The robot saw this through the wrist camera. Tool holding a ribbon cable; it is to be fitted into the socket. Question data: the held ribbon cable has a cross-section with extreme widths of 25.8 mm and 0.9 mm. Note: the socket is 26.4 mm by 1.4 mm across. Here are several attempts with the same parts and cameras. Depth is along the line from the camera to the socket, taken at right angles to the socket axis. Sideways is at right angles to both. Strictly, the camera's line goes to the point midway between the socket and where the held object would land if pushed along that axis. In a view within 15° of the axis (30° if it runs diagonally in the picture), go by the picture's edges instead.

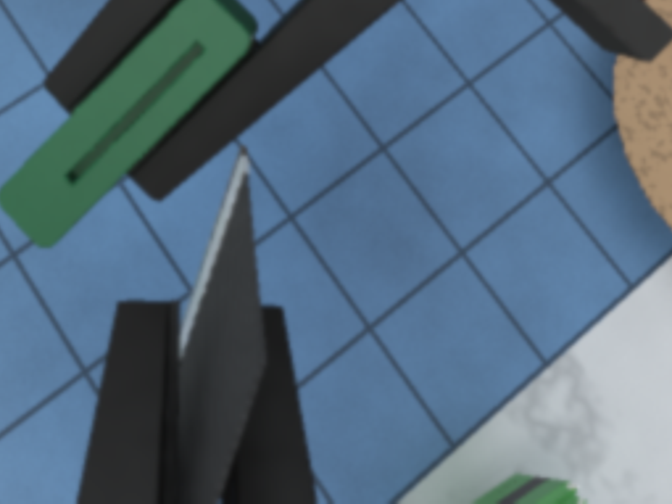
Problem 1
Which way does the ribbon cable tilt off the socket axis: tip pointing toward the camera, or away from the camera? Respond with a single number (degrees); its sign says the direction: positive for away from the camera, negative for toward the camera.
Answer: -2
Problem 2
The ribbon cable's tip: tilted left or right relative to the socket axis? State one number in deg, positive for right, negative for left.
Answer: -9
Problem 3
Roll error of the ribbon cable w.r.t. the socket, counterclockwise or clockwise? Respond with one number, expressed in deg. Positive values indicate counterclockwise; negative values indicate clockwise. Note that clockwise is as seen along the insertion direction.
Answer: 26
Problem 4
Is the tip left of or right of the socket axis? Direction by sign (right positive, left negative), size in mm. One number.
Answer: 17.1
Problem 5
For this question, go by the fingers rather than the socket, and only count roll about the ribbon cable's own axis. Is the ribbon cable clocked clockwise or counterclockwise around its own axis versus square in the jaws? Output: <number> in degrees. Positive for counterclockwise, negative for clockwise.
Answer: -17
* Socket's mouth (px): [134, 114]
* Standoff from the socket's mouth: 2.8 mm

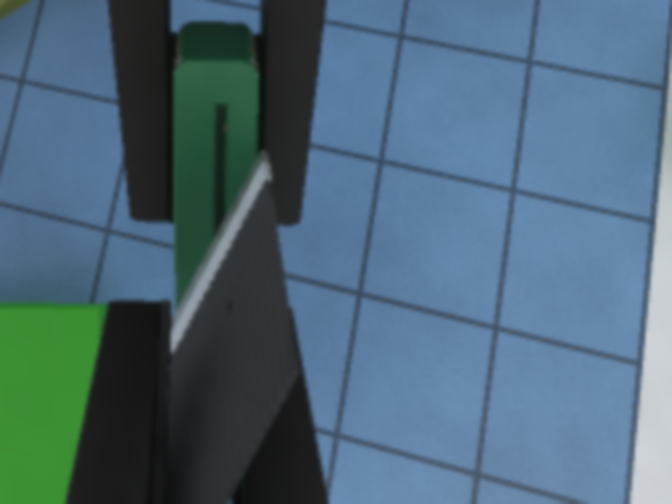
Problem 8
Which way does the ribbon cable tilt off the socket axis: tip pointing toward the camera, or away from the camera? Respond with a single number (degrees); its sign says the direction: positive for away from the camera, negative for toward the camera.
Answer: 6
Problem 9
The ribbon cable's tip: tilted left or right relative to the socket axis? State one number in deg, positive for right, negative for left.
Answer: 0
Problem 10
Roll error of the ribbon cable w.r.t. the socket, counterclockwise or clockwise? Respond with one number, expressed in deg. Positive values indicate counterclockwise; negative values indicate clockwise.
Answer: -27
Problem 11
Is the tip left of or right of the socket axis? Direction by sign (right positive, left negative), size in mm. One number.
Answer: -0.2
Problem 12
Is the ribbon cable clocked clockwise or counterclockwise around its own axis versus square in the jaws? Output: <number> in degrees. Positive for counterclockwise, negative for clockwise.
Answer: -27
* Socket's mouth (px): [220, 198]
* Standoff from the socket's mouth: 1.9 mm

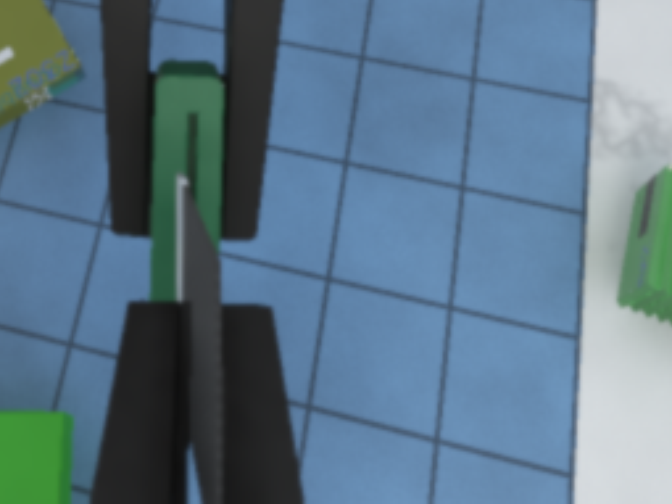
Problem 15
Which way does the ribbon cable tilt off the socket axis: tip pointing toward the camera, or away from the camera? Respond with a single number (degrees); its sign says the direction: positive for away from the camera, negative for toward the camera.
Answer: 6
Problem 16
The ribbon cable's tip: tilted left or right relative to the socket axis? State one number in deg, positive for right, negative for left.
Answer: -3
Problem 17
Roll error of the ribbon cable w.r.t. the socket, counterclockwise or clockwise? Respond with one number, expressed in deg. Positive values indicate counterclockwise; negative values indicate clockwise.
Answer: 2
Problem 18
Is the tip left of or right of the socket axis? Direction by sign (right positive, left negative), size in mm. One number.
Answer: -2.2
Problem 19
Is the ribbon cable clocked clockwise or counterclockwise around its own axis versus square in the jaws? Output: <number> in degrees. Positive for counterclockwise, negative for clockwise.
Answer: 1
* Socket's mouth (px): [190, 197]
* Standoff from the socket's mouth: 29.7 mm
